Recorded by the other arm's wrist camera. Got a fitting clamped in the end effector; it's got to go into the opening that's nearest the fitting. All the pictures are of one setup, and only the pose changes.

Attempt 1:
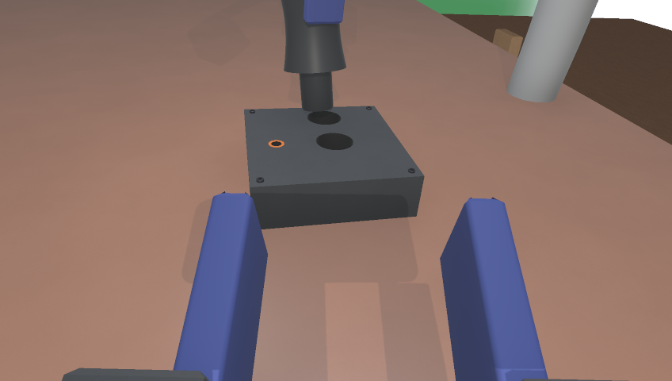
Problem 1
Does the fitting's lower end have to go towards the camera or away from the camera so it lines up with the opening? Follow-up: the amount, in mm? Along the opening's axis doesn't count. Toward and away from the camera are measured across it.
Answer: away, 2 mm
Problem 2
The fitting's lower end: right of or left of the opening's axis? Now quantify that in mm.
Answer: left, 5 mm
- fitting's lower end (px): (317, 108)

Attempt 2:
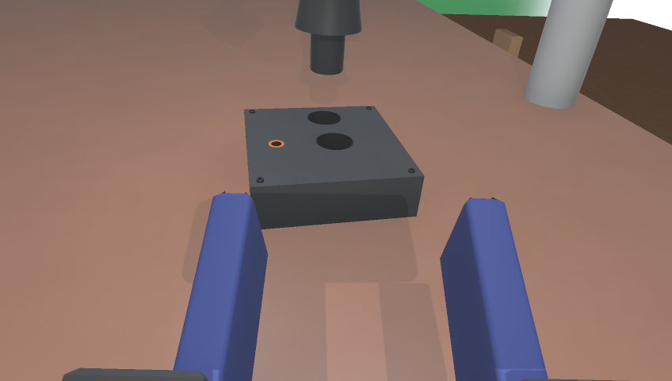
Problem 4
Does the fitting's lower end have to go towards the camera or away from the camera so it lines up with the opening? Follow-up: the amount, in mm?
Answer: away, 3 mm
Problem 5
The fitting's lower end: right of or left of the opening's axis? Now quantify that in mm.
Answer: 0 mm
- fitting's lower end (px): (326, 69)

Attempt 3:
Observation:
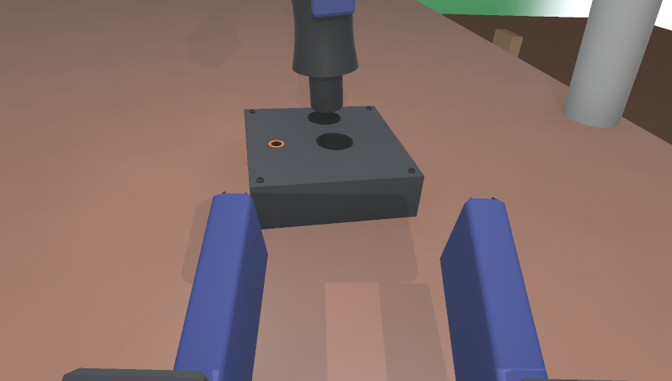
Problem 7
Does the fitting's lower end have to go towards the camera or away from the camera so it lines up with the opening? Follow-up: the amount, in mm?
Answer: away, 12 mm
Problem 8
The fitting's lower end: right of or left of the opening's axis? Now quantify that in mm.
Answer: right, 1 mm
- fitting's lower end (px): (326, 106)

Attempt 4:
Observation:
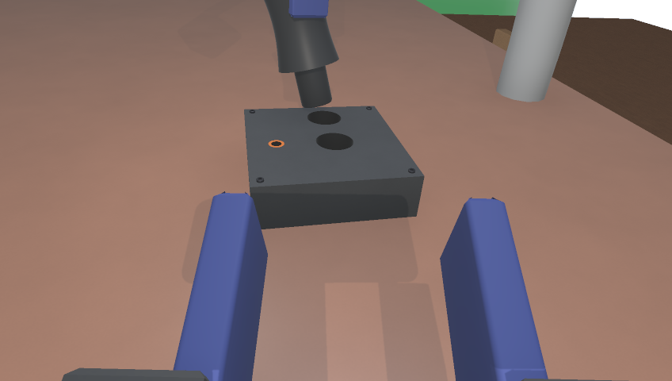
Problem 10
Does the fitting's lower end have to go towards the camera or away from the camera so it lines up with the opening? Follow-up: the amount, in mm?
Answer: towards, 4 mm
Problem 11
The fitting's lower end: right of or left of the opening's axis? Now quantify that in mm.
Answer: left, 5 mm
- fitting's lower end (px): (317, 103)

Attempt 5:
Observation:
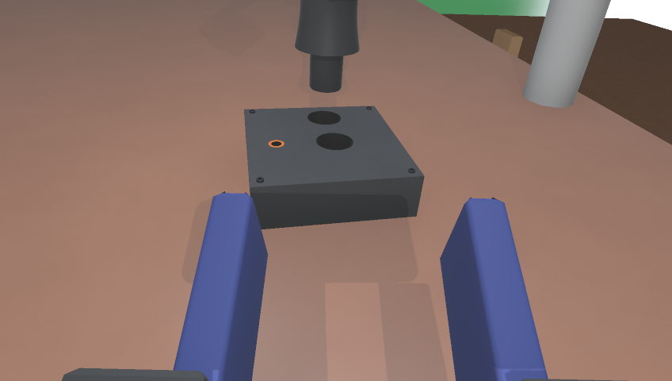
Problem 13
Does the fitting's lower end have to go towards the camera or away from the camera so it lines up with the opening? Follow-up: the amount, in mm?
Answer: 0 mm
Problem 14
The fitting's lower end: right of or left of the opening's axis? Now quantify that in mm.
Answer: 0 mm
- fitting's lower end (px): (325, 87)

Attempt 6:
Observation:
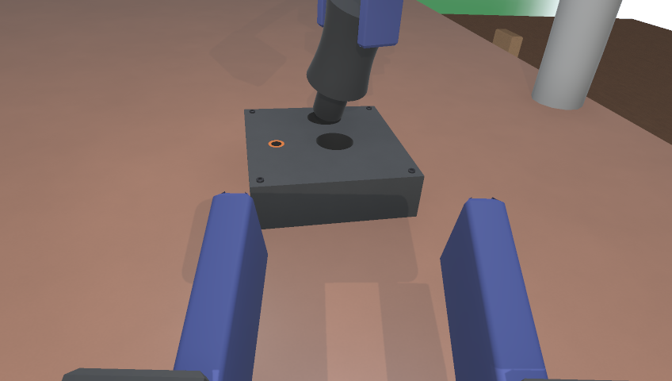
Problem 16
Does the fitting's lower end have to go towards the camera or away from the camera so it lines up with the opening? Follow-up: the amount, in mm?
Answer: towards, 2 mm
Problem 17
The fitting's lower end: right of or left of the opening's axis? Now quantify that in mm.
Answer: right, 2 mm
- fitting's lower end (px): (327, 111)

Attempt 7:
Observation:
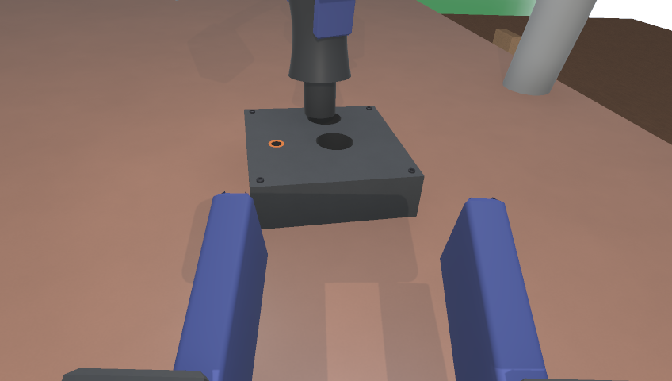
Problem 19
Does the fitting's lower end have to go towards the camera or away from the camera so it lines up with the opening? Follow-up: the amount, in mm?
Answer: away, 1 mm
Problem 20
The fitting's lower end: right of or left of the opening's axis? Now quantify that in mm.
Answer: left, 3 mm
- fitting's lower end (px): (320, 113)

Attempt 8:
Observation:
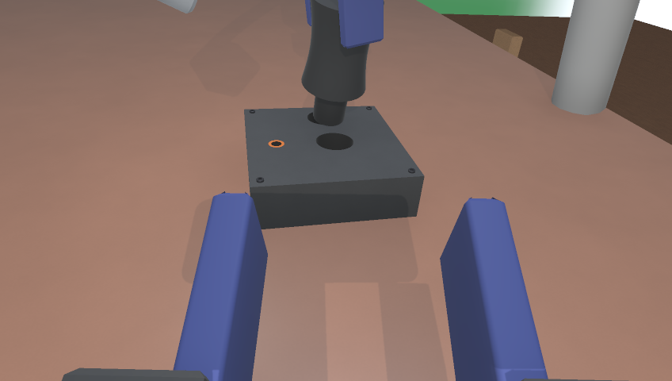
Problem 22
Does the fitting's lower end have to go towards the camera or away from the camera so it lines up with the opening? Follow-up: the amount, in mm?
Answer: away, 7 mm
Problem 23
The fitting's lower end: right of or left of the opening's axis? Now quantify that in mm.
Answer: right, 3 mm
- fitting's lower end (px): (328, 116)
